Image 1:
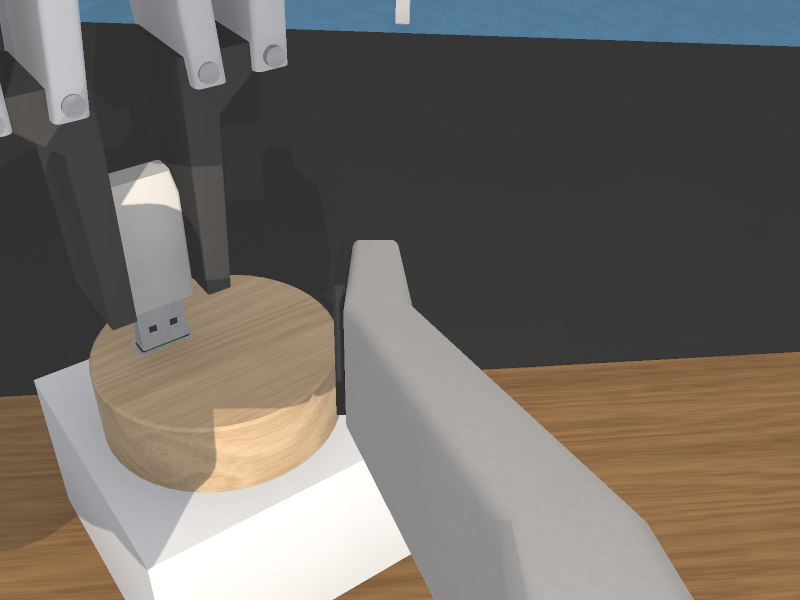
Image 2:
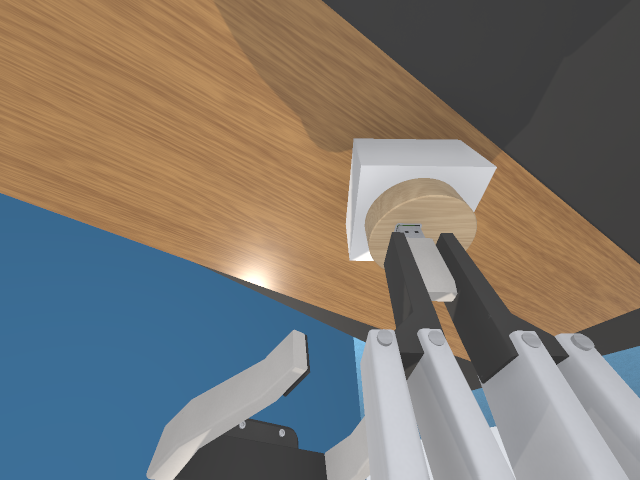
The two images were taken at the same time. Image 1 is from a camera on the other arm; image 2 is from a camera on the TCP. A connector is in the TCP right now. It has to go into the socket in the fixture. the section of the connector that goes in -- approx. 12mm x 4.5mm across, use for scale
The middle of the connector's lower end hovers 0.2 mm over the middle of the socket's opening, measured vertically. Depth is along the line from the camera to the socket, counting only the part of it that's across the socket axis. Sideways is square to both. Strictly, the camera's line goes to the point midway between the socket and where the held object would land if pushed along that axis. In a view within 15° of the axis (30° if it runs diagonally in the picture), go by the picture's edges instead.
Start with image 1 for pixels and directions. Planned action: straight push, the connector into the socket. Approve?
Yes. It's lined up and straight, so slide it straight in.
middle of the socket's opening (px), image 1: (162, 338)
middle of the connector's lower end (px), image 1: (162, 338)
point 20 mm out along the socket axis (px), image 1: (150, 272)
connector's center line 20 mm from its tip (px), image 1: (150, 271)
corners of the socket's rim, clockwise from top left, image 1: (134, 342), (181, 324), (190, 334), (142, 353)
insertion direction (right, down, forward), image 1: [-0.01, 0.80, 0.59]
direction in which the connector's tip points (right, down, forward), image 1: [-0.01, 0.80, 0.59]
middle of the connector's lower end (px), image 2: (407, 228)
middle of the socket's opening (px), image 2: (407, 228)
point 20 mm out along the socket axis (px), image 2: (418, 252)
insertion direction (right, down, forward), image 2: [0.02, -0.64, 0.76]
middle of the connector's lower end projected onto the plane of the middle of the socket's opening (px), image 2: (407, 228)
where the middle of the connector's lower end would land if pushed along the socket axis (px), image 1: (162, 338)
